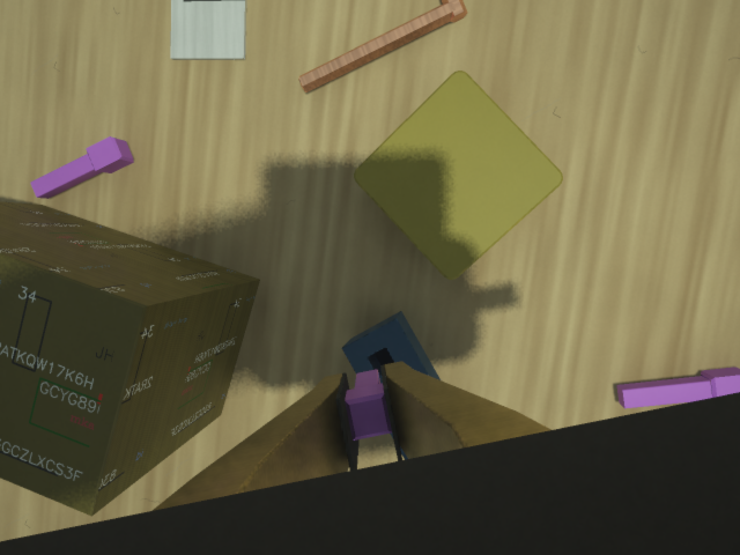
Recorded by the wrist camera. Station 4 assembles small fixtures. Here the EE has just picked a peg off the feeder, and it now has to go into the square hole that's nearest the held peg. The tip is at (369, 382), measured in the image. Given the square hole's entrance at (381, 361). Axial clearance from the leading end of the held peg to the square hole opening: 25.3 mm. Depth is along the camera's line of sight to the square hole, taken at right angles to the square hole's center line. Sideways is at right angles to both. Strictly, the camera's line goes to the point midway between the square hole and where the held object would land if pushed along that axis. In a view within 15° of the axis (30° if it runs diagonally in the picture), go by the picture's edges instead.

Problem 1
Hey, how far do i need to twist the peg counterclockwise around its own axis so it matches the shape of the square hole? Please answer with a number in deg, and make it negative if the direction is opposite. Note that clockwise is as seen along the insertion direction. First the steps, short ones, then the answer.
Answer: Across its tip, its midline runs from (358, 384) to (379, 379)
Matched to the square hole, that would run from (359, 387) to (378, 376)
So it's rolled about 18° clockwise
So: 18
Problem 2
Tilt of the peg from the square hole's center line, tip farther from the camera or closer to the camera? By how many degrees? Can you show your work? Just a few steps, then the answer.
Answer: Tip at (369, 382)
30 mm back along its center line: (368, 403)
If it were straight, that would be at (352, 412)
The difference has a component of 15.0 px closer to the camera
At about 3.51 px/mm, that's 15.0 / 3.51 = 4.3 mm
Its tail end leans asin(4.3 / 30) = 8° that way, so its tip points farther from the camera
So: Farther, 8 deg
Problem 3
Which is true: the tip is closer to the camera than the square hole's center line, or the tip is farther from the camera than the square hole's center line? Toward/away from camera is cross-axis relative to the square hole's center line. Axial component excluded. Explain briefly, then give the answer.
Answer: Tip at (369, 382), square hole at (381, 361)
Gap along the axis ≈ 25.3 mm
Pushed straight in, it lands at (379, 363)
Its miss has a component of 2.5 px farther from the camera
Scale that way ≈ 2.58 px/mm
Offset = 2.5 / 2.58 = 1.0 mm
So: Farther
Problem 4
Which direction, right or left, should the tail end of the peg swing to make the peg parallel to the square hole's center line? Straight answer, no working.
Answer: Left
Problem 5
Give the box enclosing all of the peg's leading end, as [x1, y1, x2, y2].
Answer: [356, 369, 382, 394]
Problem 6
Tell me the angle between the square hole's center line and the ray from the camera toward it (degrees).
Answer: 16 deg
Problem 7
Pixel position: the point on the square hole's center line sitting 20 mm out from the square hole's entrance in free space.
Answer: (374, 375)
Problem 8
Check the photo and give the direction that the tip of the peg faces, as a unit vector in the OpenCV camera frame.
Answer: [0.00, 0.00, 1.00]
